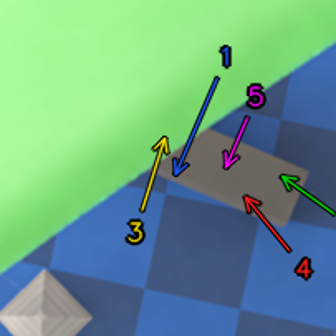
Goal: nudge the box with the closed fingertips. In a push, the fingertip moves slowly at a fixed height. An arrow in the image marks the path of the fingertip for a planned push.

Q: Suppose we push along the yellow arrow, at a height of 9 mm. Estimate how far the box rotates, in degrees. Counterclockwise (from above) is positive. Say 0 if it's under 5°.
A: -29
